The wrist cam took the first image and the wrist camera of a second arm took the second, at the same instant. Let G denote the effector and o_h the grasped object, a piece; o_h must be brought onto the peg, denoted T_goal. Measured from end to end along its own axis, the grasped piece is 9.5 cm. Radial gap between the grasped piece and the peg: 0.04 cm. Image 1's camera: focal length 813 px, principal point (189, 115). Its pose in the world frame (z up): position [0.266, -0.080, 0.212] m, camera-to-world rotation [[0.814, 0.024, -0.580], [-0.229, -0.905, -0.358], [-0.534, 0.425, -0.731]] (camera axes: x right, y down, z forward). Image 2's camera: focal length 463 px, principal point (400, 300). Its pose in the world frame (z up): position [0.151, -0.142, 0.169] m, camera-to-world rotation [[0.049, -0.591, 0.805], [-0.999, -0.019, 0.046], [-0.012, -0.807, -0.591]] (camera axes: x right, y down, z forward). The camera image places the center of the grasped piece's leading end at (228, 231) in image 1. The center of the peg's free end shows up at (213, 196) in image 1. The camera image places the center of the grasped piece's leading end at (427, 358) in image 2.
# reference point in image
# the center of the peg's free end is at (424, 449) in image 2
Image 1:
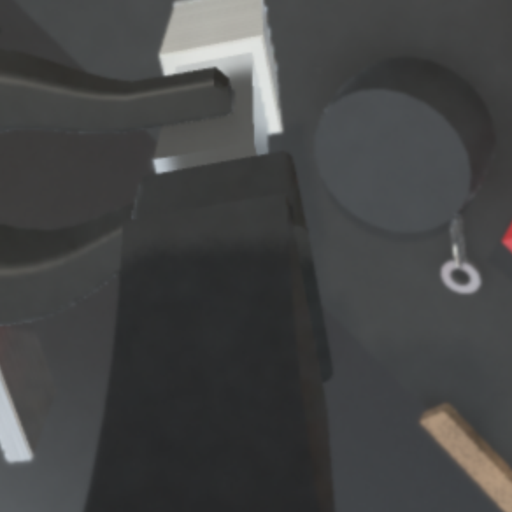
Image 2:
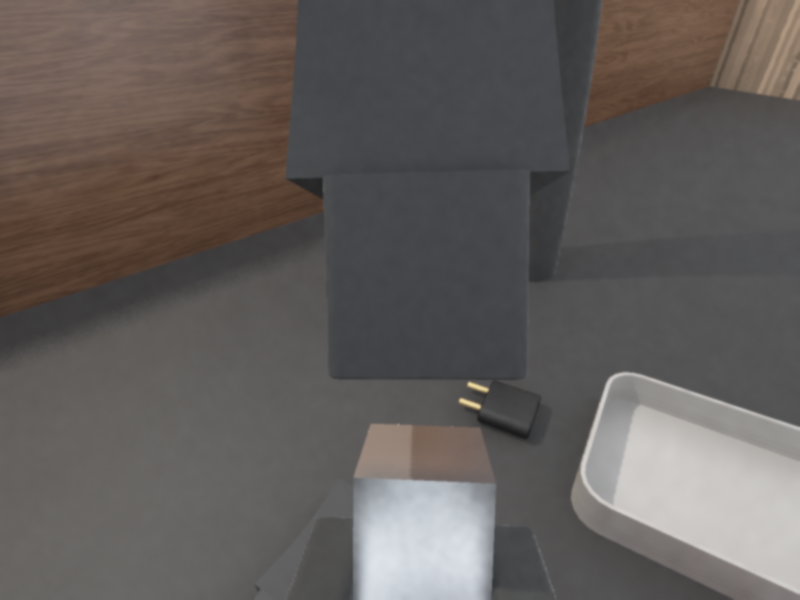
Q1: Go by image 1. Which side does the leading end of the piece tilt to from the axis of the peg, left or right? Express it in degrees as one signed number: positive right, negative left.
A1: -1
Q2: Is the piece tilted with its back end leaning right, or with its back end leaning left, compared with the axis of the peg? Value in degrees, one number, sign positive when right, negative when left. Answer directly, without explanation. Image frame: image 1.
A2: +1
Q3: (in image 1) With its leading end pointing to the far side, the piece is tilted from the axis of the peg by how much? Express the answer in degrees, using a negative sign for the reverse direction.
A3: +2
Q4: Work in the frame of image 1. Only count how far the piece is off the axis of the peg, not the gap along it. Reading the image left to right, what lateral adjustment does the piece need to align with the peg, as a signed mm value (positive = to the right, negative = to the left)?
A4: -2.6 mm
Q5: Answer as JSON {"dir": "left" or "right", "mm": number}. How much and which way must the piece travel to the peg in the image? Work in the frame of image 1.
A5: {"dir": "left", "mm": 2.6}
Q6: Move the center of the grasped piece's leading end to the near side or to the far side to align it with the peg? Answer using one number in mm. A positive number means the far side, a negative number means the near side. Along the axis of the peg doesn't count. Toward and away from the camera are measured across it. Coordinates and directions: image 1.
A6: +0.5
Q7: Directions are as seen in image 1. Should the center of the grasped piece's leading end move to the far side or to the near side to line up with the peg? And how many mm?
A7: 0.5 mm to the far side
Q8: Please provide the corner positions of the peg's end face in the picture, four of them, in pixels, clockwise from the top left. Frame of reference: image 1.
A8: (153, 159), (254, 142), (272, 231), (176, 246)
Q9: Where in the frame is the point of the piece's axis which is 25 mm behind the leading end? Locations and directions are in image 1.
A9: (229, 327)
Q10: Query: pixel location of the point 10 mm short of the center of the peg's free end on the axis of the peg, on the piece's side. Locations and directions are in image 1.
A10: (211, 226)
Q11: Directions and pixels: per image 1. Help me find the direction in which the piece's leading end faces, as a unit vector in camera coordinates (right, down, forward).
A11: [0.04, -0.35, 0.94]
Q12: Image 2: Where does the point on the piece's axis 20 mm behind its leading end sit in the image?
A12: (426, 213)
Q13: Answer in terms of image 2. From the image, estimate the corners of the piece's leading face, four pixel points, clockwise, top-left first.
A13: (357, 343), (500, 343), (530, 380), (325, 379)
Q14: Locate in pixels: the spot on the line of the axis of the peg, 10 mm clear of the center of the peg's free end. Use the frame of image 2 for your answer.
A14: (426, 378)
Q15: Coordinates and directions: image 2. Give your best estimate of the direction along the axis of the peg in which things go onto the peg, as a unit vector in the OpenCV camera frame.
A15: [-0.01, 0.99, 0.12]
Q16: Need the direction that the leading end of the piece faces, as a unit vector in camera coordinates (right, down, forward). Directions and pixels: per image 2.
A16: [0.01, 1.00, 0.08]
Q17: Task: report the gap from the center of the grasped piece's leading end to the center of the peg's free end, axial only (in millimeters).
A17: 12.1
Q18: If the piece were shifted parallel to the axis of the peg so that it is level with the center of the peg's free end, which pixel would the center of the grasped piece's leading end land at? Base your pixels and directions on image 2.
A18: (425, 441)
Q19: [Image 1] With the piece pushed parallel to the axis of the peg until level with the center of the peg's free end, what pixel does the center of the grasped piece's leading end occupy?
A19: (229, 194)
